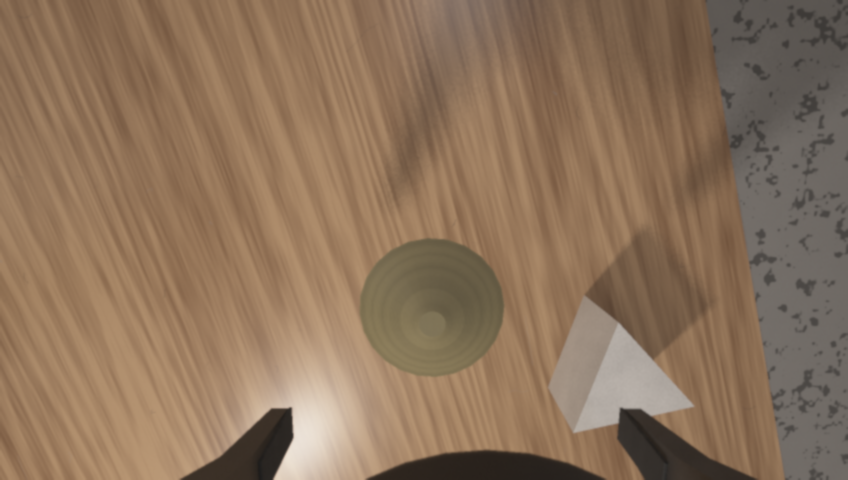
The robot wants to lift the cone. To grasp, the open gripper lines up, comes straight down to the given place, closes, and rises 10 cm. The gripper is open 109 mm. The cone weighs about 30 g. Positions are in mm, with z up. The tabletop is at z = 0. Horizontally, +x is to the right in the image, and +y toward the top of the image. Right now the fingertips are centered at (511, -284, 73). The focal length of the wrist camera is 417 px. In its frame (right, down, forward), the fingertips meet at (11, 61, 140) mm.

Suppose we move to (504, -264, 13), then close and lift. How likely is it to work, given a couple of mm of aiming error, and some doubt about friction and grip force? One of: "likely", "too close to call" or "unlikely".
unlikely
